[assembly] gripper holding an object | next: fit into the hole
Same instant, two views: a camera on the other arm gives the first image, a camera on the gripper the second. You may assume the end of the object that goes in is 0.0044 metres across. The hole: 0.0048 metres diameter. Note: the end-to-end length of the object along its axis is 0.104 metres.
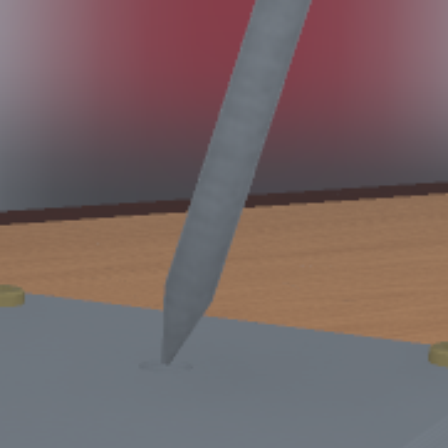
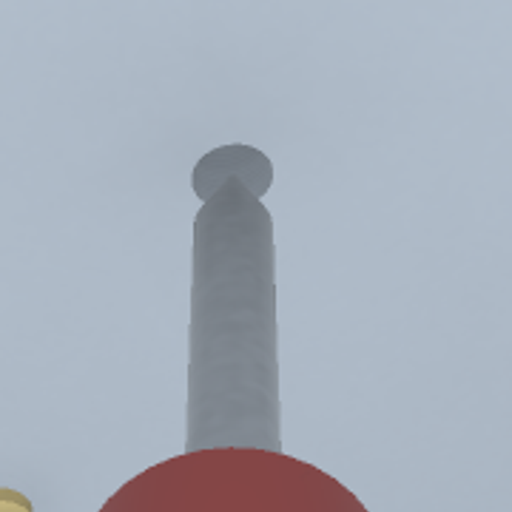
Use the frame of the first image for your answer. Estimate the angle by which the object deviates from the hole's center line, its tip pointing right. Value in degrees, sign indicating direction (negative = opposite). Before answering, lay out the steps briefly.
Tip at [165, 363]
30 mm back along its center line: [272, 35]
If it were straight, that would be at [171, 16]
The difference has a component of 101.0 px right
At about 11.87 px/mm, that's 101.0 / 11.87 = 8.5 mm
Its tail end leans asin(8.5 / 30) = 16° that way, so its tip points left
Answer: -16

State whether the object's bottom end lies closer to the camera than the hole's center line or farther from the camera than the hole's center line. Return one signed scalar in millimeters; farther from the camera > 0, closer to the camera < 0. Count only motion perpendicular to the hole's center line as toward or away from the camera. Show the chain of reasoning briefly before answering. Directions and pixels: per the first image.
The first image: tip at [165, 363], hole at [165, 366]
The second image: tip at [233, 179], hole at [232, 176]
Let g be the gap along the axis, d the offset away from the first image's camera, and s the offset to the right in the first image
s ≈ 0.0 mm
In the first image it looks 0.2 mm out along the axis: 0.97 g + 0.24 d = 0.2
In the second image it looks 0.0 mm across the axis (right is positive): -0.95 d - 0.31 s = 0.0
Solving: g = 0.2 mm, d = 0.0 mm
Answer: 0.0
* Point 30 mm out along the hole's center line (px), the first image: [171, 19]
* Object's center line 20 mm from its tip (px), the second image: [233, 342]
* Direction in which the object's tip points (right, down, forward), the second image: [0.00, -0.40, 0.92]
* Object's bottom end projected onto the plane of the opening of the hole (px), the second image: [232, 176]
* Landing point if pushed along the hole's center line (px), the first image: [165, 366]
